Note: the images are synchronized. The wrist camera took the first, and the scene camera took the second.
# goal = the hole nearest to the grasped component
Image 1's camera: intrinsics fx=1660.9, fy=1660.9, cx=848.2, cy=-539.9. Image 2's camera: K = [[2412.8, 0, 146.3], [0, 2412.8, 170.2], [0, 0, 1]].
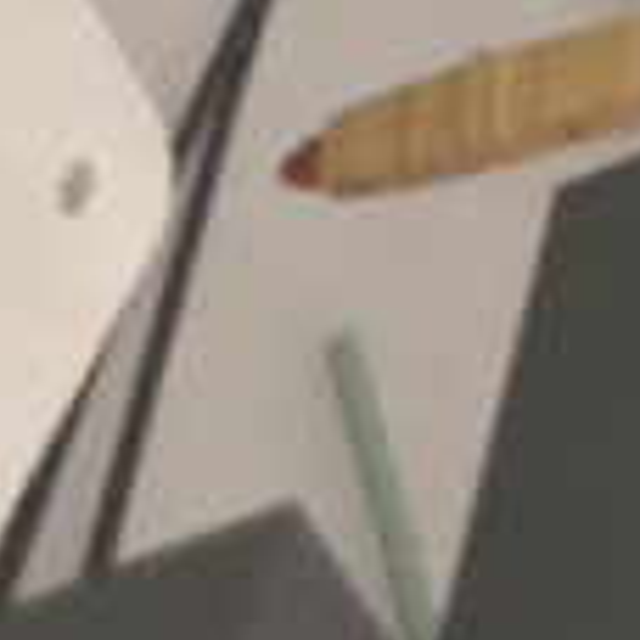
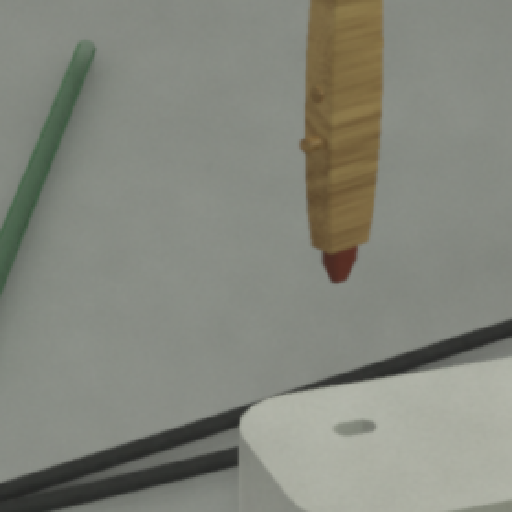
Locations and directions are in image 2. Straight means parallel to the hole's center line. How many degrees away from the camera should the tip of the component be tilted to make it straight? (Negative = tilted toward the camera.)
3°

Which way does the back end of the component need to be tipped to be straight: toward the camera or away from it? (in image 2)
The back end needs to be tipped toward the camera.

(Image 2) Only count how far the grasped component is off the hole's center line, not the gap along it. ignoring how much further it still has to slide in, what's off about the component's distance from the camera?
it's too far

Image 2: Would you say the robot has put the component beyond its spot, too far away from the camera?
Yes

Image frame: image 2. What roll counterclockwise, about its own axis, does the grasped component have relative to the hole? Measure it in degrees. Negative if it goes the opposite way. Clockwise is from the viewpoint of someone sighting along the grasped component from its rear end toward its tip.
20

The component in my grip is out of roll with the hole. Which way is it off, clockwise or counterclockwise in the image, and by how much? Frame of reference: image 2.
Counterclockwise, by 20°.

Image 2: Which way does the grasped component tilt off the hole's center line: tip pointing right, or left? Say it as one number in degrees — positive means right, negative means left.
0
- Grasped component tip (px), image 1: (282, 172)
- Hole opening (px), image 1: (76, 187)
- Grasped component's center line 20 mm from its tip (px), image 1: (460, 120)
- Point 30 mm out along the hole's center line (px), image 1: (335, 95)
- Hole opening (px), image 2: (354, 427)
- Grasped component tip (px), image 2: (338, 280)
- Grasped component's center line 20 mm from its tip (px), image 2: (342, 147)
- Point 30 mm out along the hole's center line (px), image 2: (361, 236)
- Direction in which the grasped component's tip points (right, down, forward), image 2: [0.00, 0.94, 0.34]
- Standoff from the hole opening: 20 mm
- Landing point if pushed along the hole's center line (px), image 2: (335, 407)
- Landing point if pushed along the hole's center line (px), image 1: (108, 233)

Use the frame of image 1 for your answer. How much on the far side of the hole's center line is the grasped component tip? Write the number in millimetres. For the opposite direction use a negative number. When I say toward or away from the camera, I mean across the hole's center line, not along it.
4
